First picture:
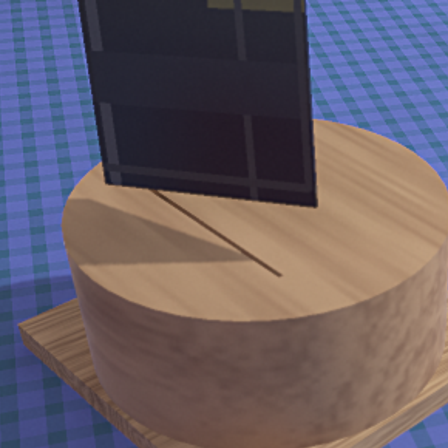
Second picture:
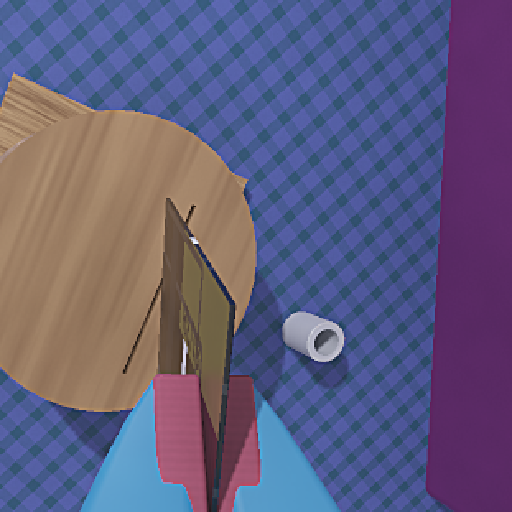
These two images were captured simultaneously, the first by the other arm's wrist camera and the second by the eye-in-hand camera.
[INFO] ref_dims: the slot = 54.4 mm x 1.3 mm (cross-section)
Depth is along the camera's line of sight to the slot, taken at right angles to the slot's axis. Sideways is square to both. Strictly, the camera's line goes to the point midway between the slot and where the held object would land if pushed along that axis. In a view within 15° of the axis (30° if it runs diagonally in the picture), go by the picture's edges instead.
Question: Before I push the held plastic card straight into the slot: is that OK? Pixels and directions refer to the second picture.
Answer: No. Tilt the held plastic card's back end 13.5 degrees up in the image and 7.9 degrees away from the camera, pivoting on its tip. Turn it 22.7 degrees clockwise, as seen from its back end. Move the held plastic card 1.7 mm away from the camera. Then push it straight in.
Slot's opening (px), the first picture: (203, 224)
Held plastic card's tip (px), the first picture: (208, 195)
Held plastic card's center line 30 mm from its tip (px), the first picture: (193, 55)
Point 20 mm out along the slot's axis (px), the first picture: (193, 144)
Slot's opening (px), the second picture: (158, 290)
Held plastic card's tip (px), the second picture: (162, 291)
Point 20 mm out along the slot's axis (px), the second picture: (183, 304)
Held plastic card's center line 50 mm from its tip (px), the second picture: (186, 367)
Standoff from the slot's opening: 7.1 mm
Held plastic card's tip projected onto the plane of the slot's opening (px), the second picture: (154, 286)
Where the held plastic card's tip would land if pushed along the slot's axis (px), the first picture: (211, 223)
